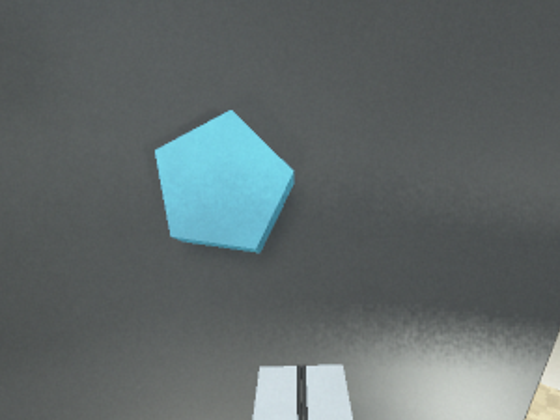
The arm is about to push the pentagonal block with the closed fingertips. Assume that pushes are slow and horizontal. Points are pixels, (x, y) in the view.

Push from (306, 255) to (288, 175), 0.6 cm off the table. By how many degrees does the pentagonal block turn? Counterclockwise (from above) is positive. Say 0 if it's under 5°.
26
